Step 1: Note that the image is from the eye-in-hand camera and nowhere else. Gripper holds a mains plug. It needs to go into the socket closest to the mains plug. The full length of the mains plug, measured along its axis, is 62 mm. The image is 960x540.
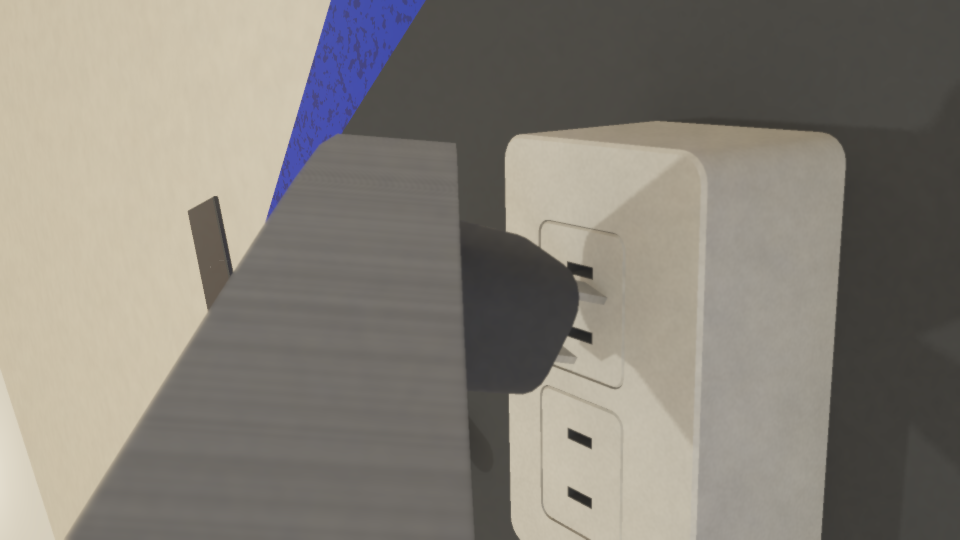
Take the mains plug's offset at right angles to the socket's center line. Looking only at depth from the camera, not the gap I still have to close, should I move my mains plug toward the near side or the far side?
Toward the far side.

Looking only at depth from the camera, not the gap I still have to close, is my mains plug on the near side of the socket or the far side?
It's on the near side.

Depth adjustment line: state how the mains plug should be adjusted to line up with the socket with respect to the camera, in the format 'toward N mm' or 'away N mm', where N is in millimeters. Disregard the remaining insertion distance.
away 1.6 mm

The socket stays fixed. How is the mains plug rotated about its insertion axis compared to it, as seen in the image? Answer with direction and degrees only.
clockwise 17 degrees

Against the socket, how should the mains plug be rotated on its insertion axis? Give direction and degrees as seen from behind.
Anticlockwise 17°

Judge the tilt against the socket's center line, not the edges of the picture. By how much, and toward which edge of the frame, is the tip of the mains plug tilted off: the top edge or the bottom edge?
15° toward the bottom edge

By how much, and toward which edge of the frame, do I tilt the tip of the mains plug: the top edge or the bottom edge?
15° toward the top edge

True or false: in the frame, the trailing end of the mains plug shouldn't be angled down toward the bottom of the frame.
False

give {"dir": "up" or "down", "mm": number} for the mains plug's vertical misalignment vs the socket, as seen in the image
{"dir": "down", "mm": 3.8}

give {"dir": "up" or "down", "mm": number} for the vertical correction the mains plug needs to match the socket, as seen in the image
{"dir": "up", "mm": 3.8}

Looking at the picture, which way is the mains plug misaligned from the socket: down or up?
Down

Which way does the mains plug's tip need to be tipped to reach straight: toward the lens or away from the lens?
Toward the lens, by 12°.

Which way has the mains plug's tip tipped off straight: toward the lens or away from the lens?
Away from the lens, by 12°.

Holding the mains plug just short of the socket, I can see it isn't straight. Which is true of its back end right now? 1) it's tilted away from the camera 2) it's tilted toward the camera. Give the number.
2
